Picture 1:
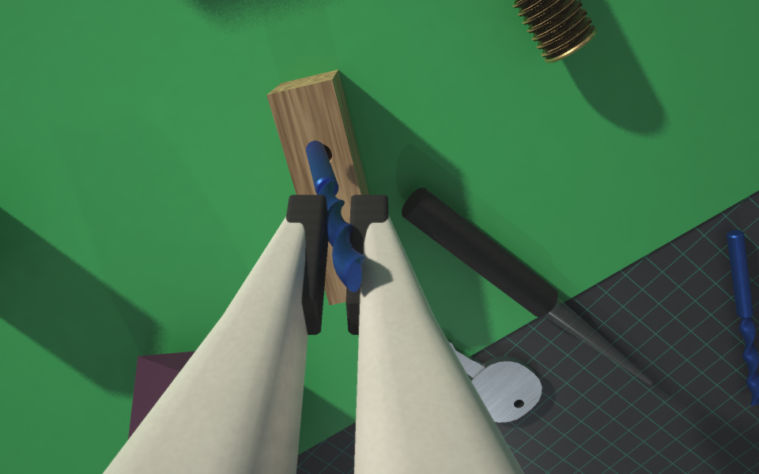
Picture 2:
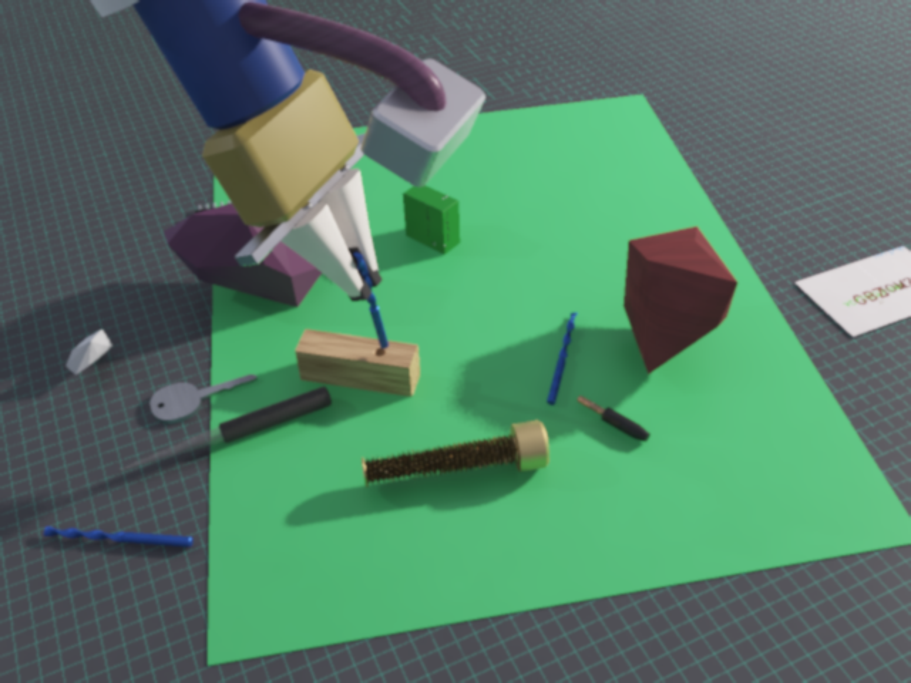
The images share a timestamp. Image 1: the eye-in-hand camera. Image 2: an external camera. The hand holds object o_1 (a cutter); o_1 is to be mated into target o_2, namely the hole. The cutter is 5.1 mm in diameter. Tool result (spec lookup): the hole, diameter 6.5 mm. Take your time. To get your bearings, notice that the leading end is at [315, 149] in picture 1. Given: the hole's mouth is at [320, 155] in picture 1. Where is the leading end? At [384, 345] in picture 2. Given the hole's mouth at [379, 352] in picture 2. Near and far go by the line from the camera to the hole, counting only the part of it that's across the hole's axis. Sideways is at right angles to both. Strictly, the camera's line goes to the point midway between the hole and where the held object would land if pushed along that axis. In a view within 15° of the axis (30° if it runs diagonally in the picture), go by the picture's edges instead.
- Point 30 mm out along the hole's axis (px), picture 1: [307, 188]
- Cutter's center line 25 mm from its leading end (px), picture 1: [323, 176]
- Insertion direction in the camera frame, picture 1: [0.00, -0.38, 0.92]
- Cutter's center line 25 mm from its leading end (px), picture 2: [376, 318]
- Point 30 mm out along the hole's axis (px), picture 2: [375, 312]
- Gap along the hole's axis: 5.5 mm
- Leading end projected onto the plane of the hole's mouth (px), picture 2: [385, 352]
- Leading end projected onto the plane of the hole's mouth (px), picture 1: [317, 144]
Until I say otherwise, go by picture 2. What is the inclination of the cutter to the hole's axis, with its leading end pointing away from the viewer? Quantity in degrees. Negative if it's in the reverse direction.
+8.6
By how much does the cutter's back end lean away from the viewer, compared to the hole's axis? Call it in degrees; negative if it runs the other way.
-8.6
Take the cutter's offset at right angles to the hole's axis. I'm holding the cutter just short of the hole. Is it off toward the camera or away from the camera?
It's off toward the camera.
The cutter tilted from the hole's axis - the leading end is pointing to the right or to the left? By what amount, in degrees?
6.1° right
